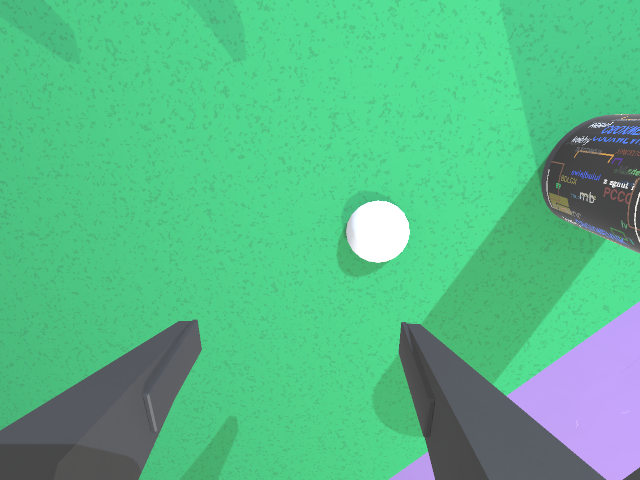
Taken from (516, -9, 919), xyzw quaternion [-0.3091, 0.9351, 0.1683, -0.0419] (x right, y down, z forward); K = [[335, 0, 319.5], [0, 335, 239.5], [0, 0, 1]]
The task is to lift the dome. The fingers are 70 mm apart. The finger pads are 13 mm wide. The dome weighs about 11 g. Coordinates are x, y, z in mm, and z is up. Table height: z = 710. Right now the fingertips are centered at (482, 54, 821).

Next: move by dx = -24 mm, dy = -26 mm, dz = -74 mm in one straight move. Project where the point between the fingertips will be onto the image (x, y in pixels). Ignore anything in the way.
(373, 243)

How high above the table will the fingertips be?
36 mm

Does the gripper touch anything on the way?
No.
